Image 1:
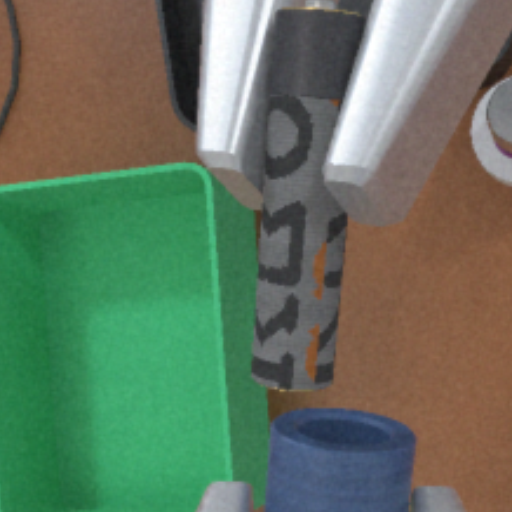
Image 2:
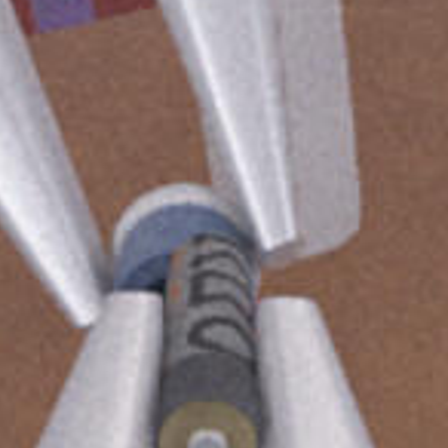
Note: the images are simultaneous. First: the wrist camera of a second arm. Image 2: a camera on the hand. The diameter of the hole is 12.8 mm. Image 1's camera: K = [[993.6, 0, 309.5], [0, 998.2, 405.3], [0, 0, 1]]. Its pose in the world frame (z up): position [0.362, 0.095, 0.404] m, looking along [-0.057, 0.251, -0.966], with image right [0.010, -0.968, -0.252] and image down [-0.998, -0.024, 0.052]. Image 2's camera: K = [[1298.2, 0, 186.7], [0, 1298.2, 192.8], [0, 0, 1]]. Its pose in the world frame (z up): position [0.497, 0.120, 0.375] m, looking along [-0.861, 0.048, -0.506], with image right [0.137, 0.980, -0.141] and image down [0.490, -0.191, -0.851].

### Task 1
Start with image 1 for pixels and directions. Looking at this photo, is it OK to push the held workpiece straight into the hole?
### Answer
No. Move the held workpiece 7.5 mm right and 8.7 mm away from the camera. Then guide it straight in.

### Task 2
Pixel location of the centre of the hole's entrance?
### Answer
[343, 428]

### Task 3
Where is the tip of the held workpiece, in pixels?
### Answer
[291, 381]

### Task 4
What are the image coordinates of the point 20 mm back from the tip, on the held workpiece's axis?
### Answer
[304, 222]

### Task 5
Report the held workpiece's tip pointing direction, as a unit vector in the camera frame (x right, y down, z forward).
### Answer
[-0.08, 0.96, 0.28]

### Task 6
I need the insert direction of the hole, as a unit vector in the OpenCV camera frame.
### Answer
[-0.08, 0.96, 0.28]

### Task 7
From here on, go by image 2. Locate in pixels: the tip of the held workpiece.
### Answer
[209, 269]

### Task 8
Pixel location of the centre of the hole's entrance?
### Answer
[182, 318]

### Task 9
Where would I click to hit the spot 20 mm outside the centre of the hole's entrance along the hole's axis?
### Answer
[179, 387]

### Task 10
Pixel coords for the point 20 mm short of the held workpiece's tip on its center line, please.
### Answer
[208, 336]

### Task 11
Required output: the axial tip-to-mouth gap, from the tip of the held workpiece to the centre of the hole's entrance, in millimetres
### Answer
8.4

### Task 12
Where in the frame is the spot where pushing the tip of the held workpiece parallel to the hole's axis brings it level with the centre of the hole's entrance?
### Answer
[209, 245]

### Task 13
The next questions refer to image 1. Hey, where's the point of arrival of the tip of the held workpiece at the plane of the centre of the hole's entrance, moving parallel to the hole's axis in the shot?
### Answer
[286, 443]
